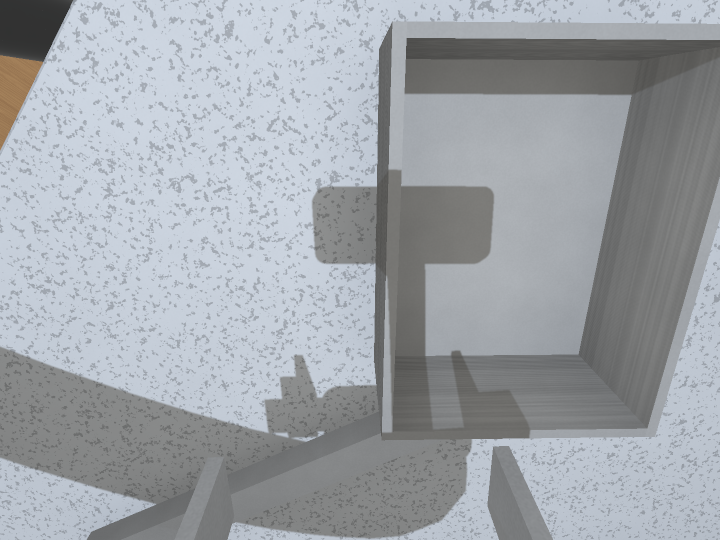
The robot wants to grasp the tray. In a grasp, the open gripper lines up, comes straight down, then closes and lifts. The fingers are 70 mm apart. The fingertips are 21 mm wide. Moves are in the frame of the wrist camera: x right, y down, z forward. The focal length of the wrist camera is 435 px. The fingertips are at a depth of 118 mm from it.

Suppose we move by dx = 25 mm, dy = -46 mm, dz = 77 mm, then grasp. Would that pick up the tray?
Yes.

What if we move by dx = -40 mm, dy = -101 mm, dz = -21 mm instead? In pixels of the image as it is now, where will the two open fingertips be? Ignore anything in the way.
(21, 75) and (337, 66)
